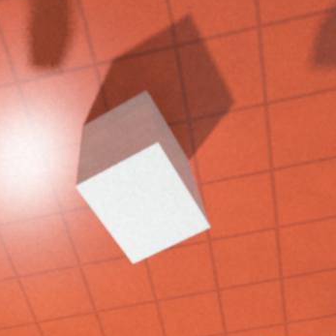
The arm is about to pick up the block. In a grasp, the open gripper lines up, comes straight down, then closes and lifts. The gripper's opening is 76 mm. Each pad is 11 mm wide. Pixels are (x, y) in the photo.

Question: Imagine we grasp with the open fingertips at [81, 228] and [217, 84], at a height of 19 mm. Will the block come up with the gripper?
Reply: Yes.
